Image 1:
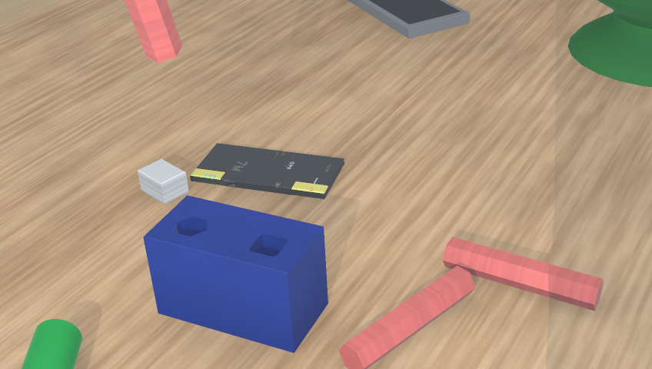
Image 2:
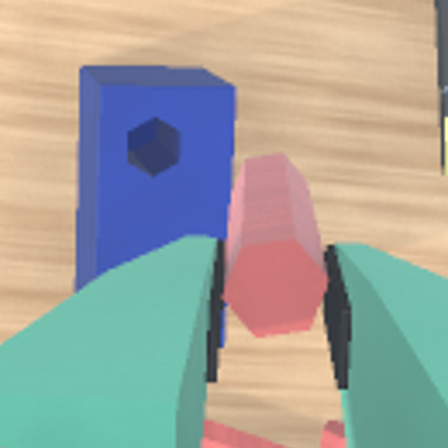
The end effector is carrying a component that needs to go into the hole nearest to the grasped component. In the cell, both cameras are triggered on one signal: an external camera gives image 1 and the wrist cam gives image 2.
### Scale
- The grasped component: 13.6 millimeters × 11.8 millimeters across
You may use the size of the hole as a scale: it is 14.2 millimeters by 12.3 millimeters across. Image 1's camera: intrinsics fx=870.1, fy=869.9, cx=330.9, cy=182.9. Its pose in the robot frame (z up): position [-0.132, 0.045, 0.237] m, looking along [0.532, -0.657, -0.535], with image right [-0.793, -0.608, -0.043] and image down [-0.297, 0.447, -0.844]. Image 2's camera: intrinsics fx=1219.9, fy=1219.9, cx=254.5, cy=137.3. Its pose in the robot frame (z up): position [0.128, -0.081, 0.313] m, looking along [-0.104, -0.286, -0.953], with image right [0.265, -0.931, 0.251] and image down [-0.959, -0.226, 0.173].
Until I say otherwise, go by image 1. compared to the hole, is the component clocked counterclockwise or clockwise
clockwise
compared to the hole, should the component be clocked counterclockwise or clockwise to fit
counterclockwise
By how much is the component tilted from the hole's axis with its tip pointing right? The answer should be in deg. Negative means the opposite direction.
10
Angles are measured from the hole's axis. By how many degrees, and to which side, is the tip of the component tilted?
10° to the right
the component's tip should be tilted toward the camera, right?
yes
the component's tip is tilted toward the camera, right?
no
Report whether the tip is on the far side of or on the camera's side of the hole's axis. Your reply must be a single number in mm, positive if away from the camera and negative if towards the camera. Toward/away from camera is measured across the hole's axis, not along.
9.8
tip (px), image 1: (164, 51)
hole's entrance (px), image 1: (191, 226)
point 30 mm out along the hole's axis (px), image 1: (181, 161)
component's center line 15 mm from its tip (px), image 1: (151, 17)
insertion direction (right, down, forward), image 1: [0.04, 0.84, 0.53]
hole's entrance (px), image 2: (154, 147)
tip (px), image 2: (269, 187)
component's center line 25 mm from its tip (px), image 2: (271, 218)
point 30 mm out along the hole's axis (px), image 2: (179, 173)
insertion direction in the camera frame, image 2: [-0.25, -0.17, 0.95]
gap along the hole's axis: 71.1 mm
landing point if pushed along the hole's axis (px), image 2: (188, 122)
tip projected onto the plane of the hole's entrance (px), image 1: (189, 212)
